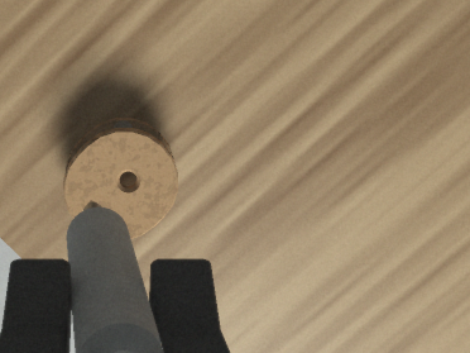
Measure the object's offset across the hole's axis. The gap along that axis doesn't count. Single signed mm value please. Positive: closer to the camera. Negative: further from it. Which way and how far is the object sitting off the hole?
9.1

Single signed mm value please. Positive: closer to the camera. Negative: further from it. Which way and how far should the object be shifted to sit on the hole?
-9.1

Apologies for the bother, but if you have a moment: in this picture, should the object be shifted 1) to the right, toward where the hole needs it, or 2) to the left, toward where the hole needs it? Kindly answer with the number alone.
1

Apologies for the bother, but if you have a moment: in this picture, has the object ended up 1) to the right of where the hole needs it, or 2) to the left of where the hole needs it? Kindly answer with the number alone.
2

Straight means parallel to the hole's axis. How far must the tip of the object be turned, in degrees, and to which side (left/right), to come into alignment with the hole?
5.1 degrees, right

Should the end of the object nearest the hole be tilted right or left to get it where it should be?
right
